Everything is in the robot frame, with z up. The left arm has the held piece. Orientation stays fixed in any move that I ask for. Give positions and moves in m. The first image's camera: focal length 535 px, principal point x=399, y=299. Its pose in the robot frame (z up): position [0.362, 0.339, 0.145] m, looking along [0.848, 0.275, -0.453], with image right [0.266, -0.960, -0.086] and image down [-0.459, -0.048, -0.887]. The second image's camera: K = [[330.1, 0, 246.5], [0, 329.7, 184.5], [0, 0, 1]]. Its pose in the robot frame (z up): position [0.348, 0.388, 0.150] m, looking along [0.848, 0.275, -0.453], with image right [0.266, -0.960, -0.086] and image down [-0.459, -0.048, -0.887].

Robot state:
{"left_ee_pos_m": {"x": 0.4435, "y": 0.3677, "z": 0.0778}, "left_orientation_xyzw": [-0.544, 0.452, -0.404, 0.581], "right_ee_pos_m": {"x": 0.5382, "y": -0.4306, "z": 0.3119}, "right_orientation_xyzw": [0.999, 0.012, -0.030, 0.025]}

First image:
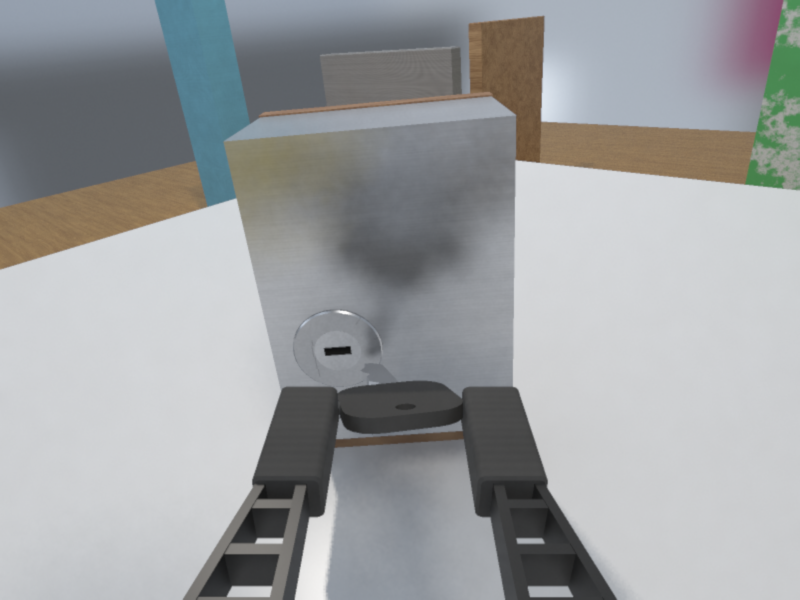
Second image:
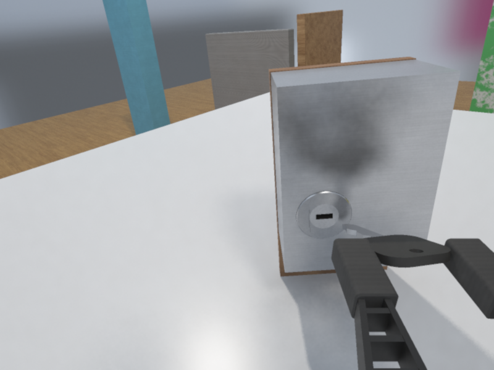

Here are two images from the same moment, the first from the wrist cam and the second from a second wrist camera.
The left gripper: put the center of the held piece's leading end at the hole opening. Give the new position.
{"x": 0.4446, "y": 0.3764, "z": 0.0815}
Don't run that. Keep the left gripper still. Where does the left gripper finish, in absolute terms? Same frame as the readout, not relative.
{"x": 0.4435, "y": 0.3677, "z": 0.0778}
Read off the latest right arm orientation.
[0.999, 0.012, -0.030, 0.025]
